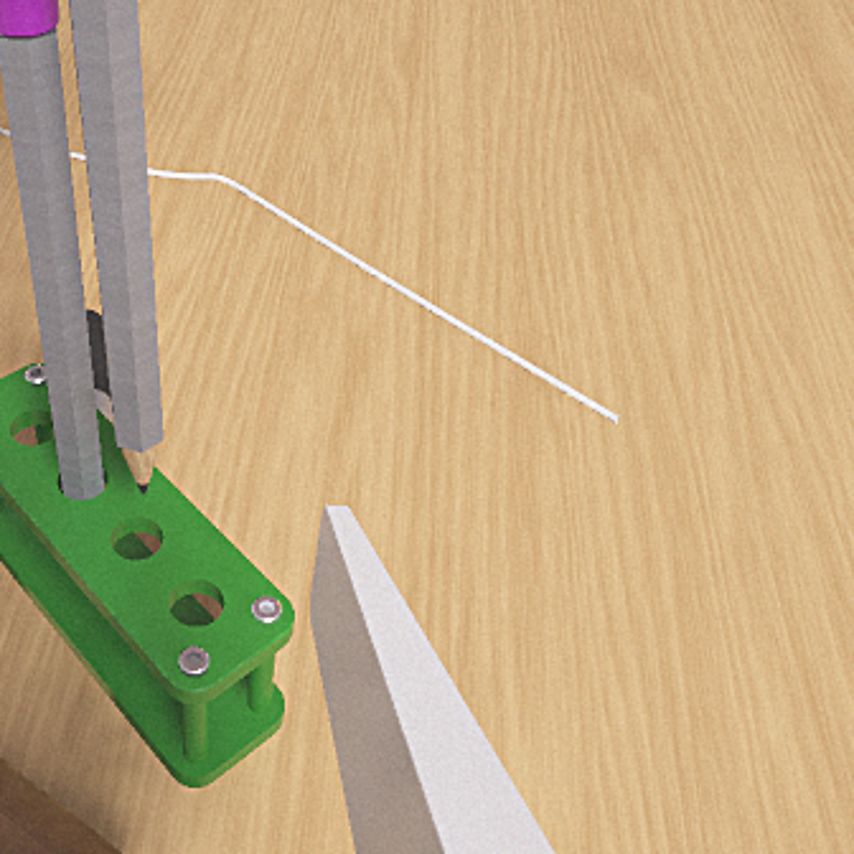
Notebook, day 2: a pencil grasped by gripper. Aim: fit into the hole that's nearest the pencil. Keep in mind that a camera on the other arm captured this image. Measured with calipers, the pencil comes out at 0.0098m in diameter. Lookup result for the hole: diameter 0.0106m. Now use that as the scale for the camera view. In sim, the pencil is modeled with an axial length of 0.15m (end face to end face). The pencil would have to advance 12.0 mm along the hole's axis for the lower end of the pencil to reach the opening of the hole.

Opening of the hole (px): (136, 538)
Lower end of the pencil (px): (143, 492)
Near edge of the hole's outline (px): (138, 560)
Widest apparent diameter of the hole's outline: 53 px
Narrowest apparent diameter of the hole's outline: 43 px
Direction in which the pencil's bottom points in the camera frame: [0.02, 0.72, 0.69]
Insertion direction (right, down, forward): [0.01, 0.71, 0.70]
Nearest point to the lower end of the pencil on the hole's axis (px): (133, 500)
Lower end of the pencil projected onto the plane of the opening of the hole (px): (146, 530)
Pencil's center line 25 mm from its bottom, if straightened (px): (138, 402)

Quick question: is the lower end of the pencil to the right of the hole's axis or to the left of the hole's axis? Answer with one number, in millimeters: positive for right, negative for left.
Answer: 2.0

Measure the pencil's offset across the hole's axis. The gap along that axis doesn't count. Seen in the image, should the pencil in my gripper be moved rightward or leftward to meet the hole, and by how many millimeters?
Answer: Leftward, 2.0 mm

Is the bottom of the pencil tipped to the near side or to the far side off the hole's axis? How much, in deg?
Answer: Near side, 0.9°

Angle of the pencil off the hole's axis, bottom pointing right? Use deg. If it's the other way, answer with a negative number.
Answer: 0.7

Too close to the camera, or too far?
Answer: Too far.

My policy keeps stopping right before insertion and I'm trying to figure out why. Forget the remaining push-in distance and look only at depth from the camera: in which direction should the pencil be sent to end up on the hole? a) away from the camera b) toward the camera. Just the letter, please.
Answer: b
